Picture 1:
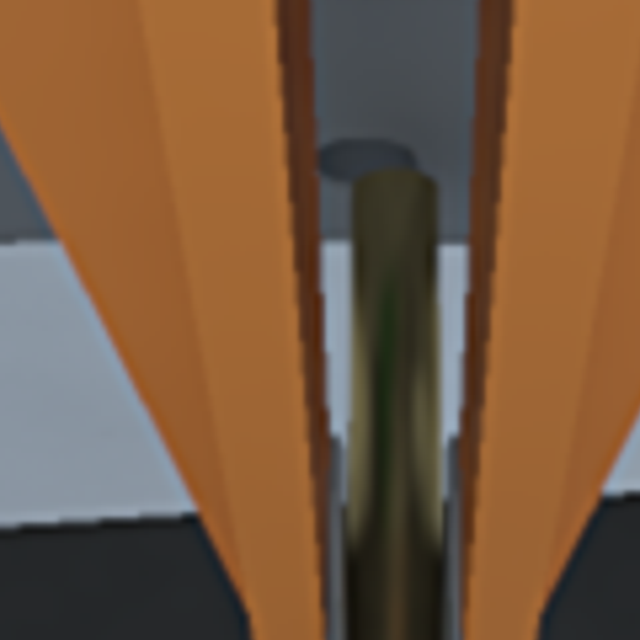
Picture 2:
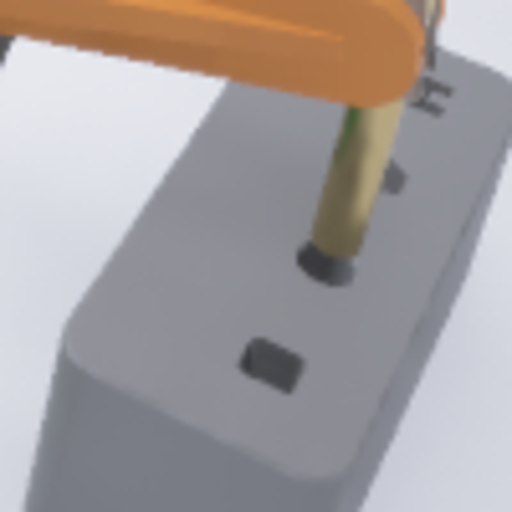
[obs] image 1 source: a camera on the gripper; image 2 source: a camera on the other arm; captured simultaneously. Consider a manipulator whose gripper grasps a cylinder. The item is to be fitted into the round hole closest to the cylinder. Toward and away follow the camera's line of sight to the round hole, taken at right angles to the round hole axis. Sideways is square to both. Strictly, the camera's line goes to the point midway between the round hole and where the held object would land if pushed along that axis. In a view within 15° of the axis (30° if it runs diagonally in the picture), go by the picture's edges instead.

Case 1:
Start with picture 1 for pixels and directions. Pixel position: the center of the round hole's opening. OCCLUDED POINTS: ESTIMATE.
x=363, y=165

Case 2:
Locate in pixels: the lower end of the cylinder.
x=395, y=190

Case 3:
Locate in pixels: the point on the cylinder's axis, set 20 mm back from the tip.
x=395, y=457

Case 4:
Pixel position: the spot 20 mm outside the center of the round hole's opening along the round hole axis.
x=361, y=429

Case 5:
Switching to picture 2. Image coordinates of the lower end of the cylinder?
x=335, y=240

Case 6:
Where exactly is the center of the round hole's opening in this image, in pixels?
x=327, y=263

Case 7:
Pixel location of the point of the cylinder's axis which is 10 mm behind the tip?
x=353, y=178

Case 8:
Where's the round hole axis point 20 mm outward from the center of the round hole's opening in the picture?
x=364, y=138

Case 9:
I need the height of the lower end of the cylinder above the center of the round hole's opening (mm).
2

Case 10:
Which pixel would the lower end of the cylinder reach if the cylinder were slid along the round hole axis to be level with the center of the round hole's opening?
x=332, y=252

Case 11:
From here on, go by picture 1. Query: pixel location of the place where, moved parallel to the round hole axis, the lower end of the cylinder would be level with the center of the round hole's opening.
x=395, y=165

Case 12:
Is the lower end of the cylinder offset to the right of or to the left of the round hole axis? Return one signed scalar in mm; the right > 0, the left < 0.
+2

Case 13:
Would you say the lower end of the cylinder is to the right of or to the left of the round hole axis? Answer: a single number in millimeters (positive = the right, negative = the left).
+2
